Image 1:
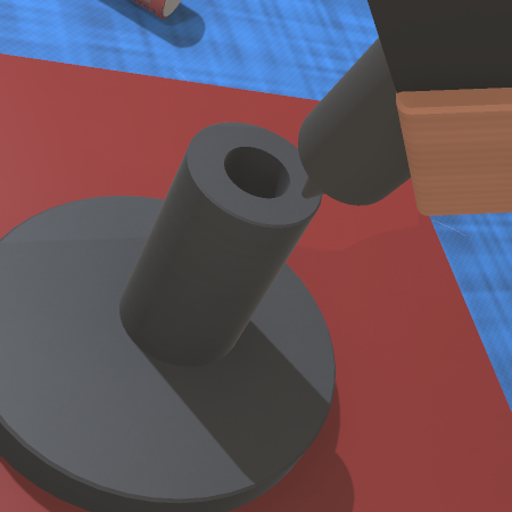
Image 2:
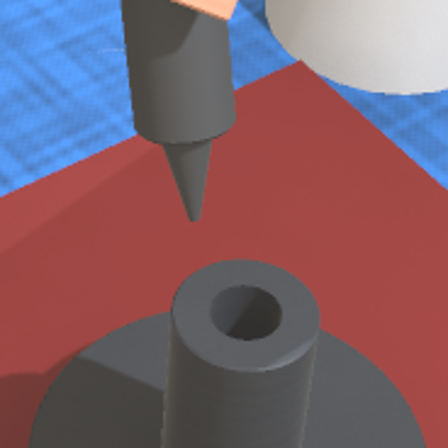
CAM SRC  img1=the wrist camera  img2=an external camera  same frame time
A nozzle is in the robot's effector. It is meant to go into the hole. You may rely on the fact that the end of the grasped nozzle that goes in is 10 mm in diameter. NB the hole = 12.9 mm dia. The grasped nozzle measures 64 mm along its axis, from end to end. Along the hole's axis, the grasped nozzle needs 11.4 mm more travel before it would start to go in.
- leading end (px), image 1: (306, 193)
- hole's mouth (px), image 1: (257, 172)
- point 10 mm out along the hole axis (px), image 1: (276, 135)
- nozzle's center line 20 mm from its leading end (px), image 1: (354, 149)
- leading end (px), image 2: (194, 218)
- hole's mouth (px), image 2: (245, 312)
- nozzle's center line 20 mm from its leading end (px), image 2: (184, 114)
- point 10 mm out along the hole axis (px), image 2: (250, 273)
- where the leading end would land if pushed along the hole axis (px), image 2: (191, 263)
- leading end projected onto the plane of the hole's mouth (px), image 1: (282, 234)
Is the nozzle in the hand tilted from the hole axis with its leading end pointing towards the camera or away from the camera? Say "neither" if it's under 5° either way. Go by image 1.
away
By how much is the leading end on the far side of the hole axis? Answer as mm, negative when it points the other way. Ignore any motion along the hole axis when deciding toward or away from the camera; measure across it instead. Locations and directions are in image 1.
-11.6
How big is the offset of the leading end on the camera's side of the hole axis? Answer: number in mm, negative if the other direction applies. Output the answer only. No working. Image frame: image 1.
11.6
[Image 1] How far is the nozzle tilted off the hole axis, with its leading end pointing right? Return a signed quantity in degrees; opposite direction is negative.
-8
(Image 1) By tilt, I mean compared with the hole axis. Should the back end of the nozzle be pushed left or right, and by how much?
Left, 8°
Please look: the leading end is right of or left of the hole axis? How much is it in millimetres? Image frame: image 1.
9.4 mm right
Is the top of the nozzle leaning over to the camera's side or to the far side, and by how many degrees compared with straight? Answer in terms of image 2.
To the far side, 19 degrees.
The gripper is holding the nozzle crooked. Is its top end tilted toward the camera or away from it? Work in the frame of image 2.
away
